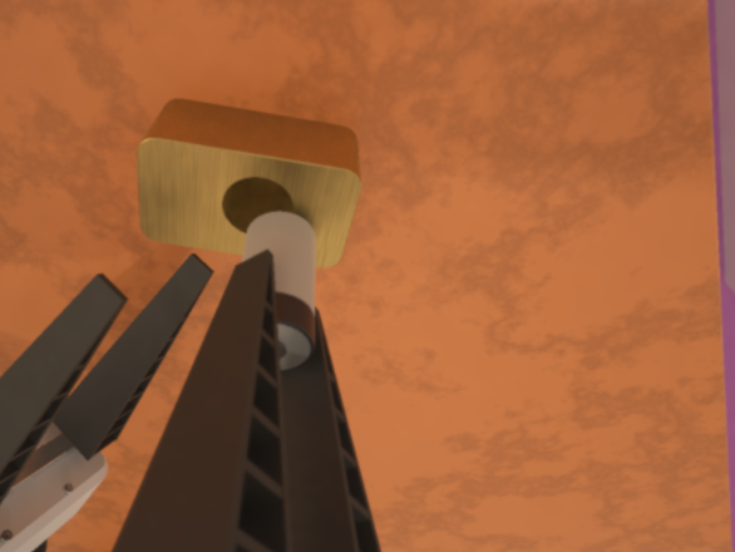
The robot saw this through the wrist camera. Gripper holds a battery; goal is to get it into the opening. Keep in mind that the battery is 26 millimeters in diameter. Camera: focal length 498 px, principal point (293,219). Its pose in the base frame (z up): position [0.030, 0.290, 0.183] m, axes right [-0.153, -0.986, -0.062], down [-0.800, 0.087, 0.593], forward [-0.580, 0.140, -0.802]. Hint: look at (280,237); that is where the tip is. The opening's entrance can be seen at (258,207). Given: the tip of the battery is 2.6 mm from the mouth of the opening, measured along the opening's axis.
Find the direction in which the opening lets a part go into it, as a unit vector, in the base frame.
[0.00, 0.00, -1.00]
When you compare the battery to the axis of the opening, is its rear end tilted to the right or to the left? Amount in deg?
Right, 1.9 degrees
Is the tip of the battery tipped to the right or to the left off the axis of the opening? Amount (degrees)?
Left, 1.9 degrees
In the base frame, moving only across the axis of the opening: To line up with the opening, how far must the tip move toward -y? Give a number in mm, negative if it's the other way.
-6.6
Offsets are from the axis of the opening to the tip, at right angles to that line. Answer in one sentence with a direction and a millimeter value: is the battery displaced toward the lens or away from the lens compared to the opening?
It is displaced 10.1 mm away from the lens.
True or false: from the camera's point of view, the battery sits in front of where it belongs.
False
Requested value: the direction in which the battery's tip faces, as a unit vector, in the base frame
[0.06, 0.02, -1.00]
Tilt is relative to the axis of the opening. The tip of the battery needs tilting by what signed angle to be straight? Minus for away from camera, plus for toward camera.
-2.7°
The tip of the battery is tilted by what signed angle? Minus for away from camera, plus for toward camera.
+2.7°
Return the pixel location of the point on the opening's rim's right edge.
(293,213)
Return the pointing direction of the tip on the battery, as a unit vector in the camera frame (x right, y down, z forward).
[0.04, -0.64, 0.77]
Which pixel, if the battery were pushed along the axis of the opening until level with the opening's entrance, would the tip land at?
(281,233)
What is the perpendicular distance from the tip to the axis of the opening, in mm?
14.4 mm
